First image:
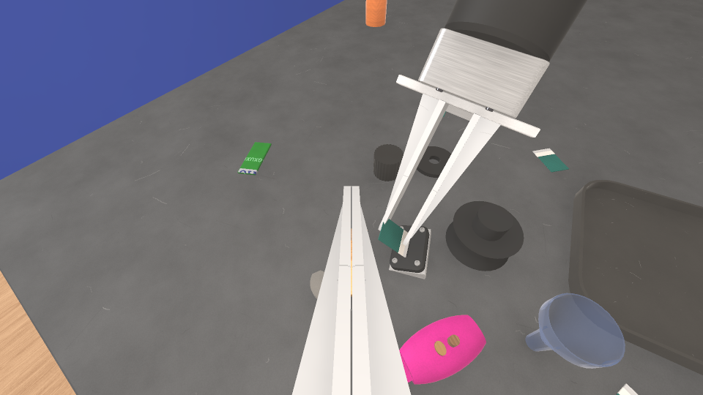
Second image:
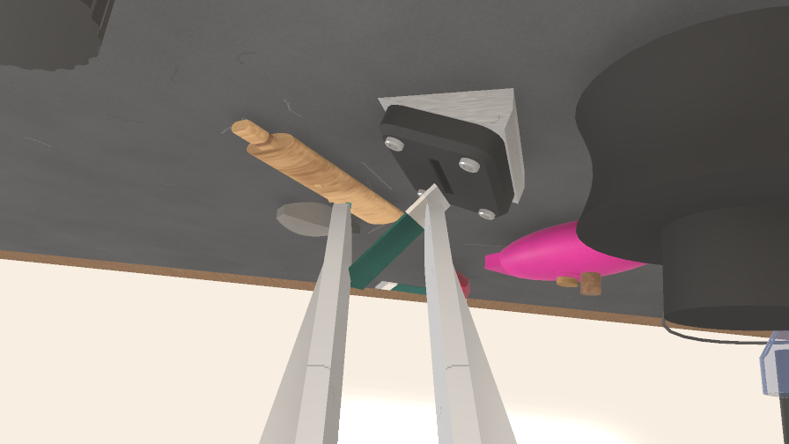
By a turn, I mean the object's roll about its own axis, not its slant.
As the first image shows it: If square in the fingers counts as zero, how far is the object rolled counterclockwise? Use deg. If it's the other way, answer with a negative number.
+22
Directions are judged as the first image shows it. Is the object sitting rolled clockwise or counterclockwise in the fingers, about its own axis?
Counterclockwise
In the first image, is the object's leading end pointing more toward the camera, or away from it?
Away
